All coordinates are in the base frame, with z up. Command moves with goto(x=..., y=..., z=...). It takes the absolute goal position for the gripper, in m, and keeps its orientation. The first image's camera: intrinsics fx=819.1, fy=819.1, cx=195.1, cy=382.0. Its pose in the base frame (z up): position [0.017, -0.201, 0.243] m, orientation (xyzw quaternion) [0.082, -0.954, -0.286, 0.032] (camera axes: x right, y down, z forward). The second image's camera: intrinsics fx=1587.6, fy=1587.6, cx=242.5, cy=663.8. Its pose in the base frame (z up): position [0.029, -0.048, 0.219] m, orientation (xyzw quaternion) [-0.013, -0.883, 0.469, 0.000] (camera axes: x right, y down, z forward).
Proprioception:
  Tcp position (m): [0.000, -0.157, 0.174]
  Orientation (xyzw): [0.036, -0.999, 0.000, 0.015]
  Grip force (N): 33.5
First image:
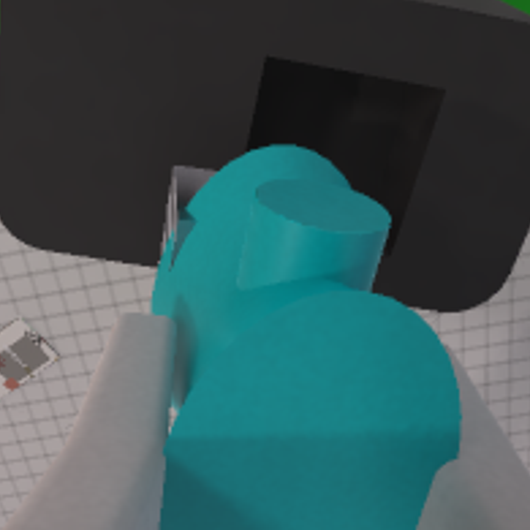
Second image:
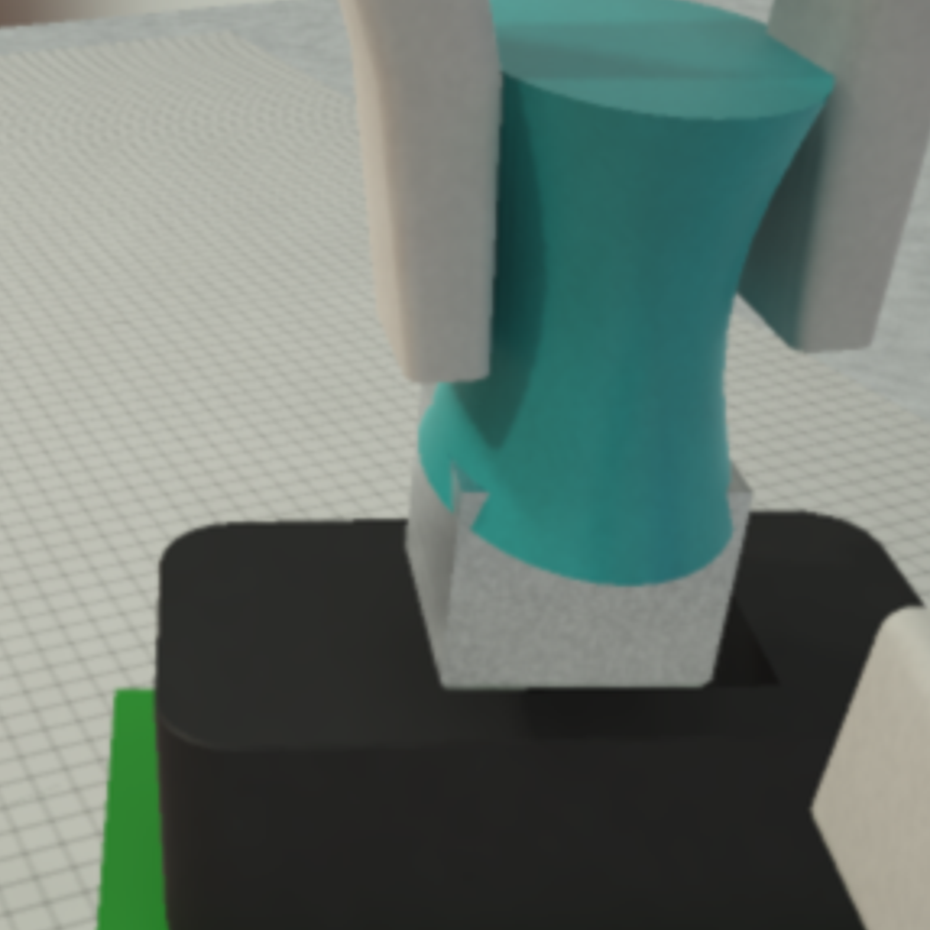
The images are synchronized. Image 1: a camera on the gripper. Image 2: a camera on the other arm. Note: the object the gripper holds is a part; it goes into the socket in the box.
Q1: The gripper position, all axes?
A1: [0.000, -0.157, 0.174]
